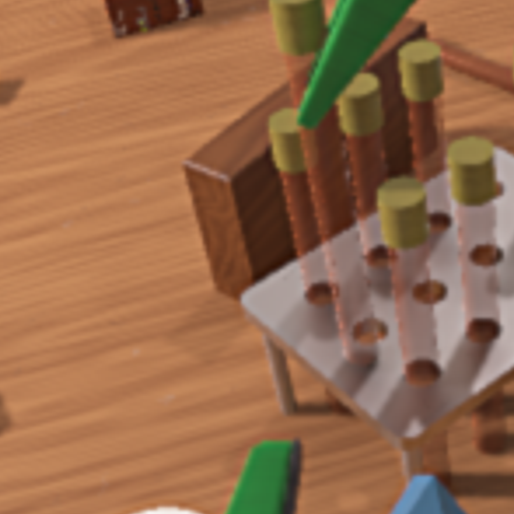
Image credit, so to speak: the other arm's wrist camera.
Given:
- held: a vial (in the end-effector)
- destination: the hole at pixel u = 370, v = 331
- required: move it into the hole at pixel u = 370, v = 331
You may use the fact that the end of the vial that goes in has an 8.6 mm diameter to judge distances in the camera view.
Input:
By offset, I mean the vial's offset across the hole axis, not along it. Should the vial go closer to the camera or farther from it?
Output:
Farther
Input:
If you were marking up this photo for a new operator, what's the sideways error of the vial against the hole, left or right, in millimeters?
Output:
Left, 3 mm
